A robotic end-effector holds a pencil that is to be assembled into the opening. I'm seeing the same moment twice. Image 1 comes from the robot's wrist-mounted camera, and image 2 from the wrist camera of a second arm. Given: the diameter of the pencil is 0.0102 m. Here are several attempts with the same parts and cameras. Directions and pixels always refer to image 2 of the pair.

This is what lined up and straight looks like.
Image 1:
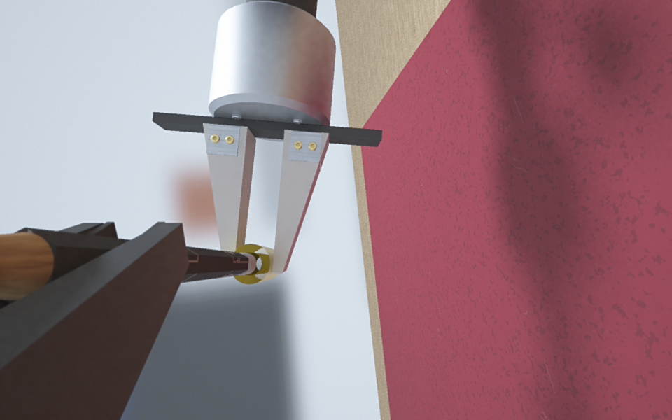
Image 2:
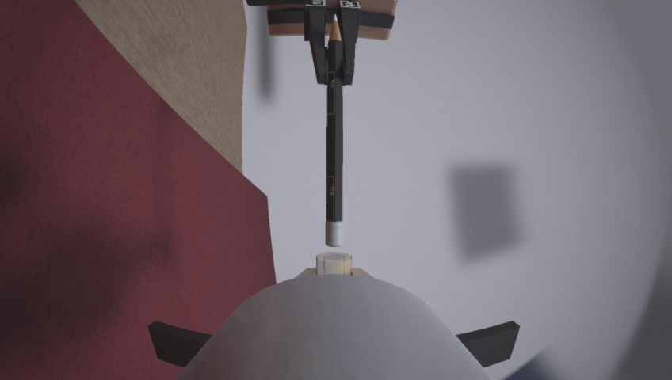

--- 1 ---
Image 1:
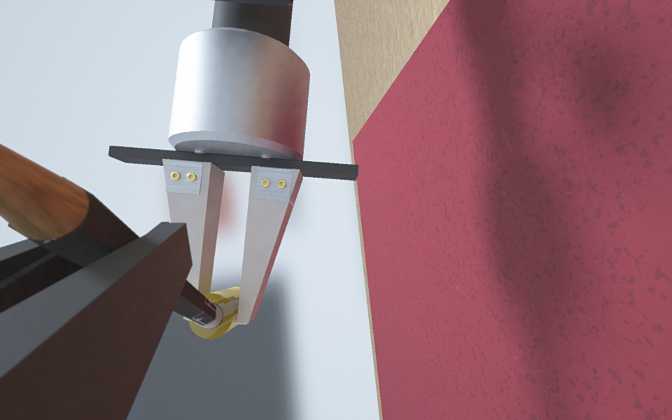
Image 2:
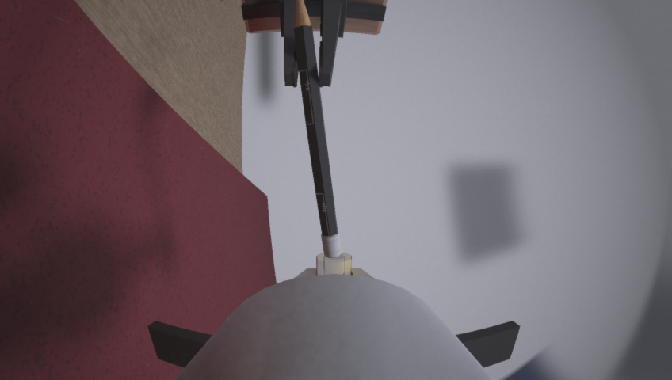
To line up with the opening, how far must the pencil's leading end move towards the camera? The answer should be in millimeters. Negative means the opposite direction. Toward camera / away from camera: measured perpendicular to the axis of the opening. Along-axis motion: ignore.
0.4

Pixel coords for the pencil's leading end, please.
[332, 254]

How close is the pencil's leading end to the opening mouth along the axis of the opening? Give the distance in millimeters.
1.4 mm

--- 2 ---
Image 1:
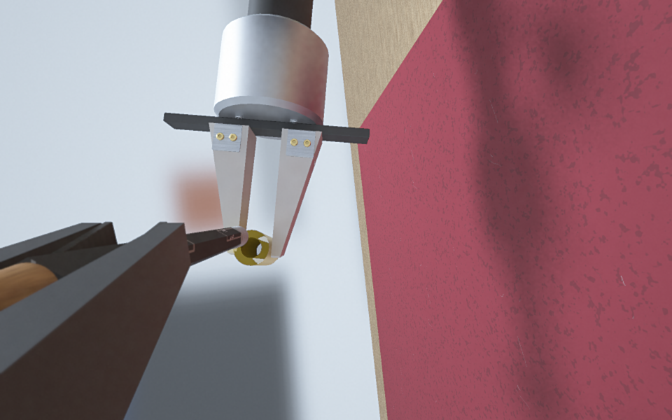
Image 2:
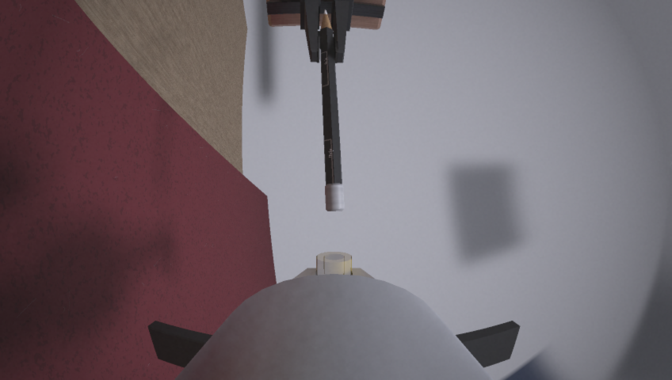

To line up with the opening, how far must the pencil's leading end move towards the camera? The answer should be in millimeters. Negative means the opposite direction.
-4.3

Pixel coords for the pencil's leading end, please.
[335, 211]

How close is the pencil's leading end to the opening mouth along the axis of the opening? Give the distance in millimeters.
27.5 mm
